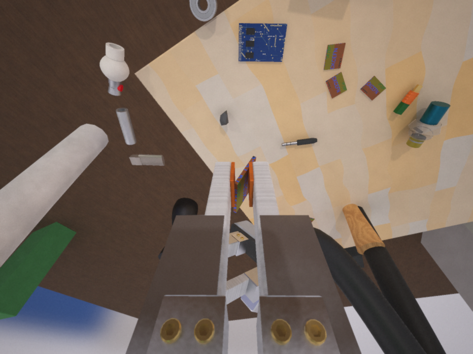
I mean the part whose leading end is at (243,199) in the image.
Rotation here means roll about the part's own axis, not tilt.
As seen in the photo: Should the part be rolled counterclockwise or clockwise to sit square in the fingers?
Counterclockwise
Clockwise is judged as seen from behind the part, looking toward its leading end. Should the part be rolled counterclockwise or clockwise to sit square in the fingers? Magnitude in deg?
Counterclockwise, 28°
